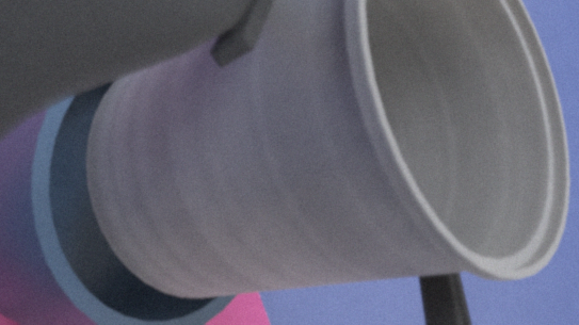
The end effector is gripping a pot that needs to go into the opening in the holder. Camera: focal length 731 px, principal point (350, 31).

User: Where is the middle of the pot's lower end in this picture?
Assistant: (194, 170)
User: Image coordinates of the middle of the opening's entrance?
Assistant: (172, 177)
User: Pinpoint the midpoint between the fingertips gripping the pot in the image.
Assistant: (350, 113)
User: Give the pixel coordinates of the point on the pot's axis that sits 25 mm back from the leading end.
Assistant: (301, 136)
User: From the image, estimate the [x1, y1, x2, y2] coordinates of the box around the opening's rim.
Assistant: [49, 46, 264, 321]
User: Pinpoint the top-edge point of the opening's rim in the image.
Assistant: (163, 46)
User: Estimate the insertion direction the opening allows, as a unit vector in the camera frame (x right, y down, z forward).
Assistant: [-0.80, 0.18, 0.57]
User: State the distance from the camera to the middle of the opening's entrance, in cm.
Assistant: 13.2 cm
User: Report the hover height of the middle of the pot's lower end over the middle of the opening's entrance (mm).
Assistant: 4.2
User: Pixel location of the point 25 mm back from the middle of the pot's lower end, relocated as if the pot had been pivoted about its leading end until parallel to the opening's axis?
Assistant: (307, 158)
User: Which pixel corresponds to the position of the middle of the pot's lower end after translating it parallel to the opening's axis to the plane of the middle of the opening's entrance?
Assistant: (178, 172)
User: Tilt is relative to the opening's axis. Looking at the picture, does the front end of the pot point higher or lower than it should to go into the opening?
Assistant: lower
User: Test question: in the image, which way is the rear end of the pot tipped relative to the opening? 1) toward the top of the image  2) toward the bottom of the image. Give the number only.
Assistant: 1
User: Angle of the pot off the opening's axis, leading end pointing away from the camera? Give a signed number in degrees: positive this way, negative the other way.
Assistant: 1
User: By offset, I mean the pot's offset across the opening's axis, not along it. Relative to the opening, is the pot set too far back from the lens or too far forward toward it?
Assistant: Too far back from the lens, 1.4 mm.
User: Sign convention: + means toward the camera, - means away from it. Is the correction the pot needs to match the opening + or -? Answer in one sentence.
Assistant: The correction is +.
